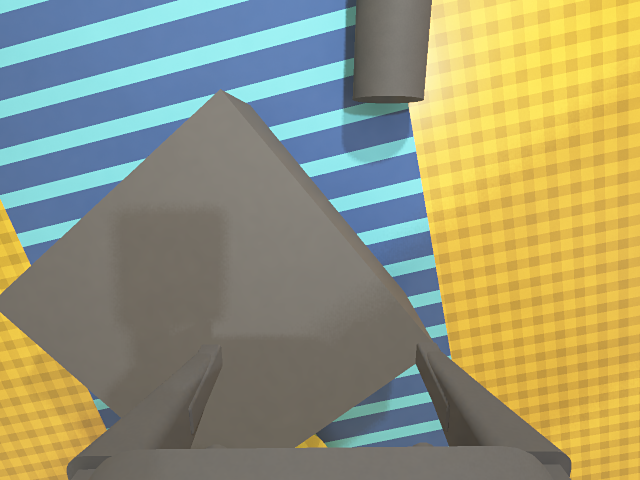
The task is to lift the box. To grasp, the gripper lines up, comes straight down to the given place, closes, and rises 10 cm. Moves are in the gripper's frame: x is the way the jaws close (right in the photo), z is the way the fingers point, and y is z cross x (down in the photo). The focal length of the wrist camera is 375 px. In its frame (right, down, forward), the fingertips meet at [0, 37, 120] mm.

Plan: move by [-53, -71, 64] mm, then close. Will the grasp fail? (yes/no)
yes

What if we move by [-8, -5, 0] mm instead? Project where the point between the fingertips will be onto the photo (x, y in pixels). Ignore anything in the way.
[292, 341]

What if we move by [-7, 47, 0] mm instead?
[300, 472]

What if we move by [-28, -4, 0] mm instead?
[229, 344]

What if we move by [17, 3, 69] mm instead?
[352, 283]
